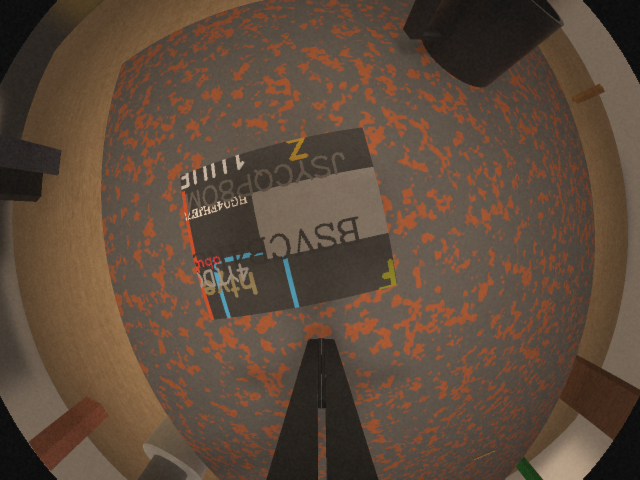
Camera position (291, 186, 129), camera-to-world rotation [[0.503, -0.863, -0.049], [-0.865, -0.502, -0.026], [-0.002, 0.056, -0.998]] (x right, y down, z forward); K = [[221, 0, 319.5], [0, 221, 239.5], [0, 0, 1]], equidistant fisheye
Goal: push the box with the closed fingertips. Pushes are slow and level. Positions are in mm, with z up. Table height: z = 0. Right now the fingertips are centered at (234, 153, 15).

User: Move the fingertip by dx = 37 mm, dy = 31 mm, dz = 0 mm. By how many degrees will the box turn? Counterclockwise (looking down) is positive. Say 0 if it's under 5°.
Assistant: 0

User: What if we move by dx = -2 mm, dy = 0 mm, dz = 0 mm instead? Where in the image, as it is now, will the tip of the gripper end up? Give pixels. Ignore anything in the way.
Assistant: (319, 346)

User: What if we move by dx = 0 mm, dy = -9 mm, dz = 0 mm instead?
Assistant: (335, 350)

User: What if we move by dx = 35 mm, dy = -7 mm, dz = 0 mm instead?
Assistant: (363, 300)
